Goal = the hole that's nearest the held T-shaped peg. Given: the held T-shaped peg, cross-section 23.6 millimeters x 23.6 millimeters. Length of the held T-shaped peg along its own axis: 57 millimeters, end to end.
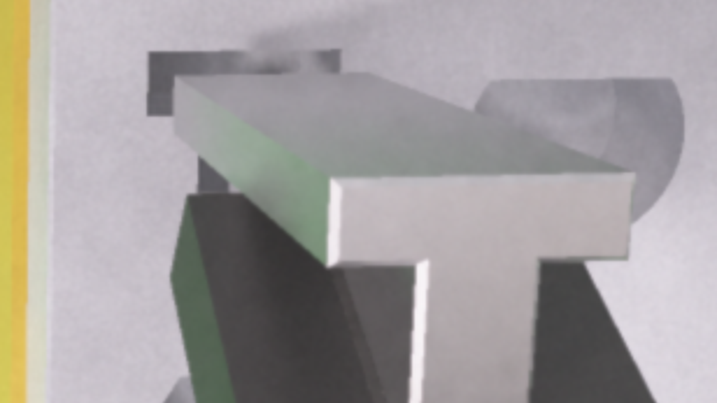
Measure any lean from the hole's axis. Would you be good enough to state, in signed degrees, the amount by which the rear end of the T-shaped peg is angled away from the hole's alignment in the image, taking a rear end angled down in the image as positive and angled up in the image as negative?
-2°
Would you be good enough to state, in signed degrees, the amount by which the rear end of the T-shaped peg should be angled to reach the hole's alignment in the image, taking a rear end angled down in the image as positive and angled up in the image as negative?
+2°
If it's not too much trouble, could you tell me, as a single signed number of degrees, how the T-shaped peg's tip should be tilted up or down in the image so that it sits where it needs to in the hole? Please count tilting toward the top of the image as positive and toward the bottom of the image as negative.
+2°
